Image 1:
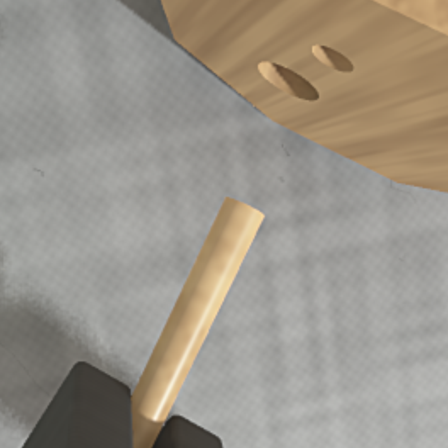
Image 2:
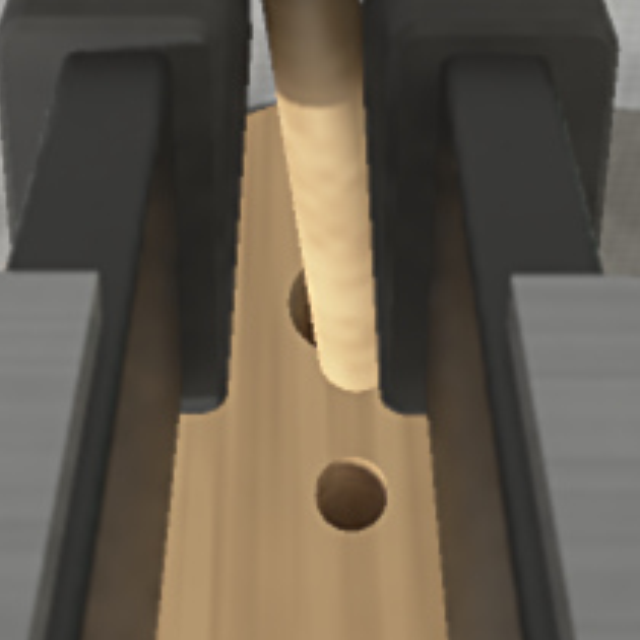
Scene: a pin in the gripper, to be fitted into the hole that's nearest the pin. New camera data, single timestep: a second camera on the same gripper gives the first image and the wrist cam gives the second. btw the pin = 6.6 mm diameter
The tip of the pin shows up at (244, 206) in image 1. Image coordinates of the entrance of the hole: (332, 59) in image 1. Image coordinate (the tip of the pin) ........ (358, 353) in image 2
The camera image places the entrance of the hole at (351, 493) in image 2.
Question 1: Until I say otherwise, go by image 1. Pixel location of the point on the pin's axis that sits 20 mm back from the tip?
(186, 328)
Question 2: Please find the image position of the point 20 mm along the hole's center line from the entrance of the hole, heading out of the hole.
(264, 187)
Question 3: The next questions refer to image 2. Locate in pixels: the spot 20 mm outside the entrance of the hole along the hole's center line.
(345, 381)
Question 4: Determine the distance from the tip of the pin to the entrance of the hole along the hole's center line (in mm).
23.7
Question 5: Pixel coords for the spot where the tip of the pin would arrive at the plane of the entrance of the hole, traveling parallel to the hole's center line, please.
(363, 489)
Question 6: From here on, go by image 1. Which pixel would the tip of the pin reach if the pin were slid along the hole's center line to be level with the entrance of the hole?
(325, 55)
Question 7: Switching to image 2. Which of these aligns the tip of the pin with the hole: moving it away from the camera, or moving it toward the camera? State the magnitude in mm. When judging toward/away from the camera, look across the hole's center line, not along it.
0.3 mm toward
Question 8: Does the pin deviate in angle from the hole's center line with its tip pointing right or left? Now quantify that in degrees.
3.0° right
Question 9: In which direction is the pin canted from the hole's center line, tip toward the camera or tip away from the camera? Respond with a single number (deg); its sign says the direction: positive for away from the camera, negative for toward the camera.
-1.9
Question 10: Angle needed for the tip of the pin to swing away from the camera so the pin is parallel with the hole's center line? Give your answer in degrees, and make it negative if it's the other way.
+1.9
